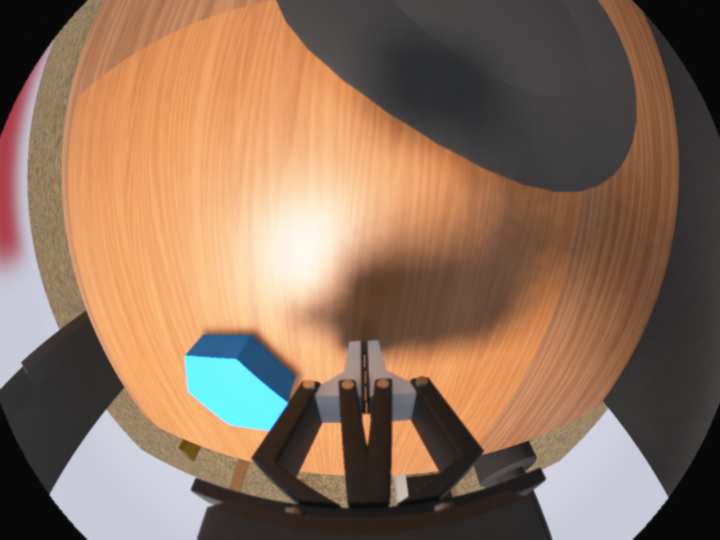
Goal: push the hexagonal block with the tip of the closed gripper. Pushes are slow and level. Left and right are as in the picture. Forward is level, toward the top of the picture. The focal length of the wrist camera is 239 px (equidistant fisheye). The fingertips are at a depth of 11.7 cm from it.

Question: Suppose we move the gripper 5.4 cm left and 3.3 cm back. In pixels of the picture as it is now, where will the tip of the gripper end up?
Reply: (276, 391)

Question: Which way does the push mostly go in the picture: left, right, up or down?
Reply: left

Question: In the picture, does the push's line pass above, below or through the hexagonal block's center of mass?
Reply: Below it

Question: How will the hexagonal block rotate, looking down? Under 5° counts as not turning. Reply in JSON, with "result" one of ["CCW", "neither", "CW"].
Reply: {"result": "CW"}
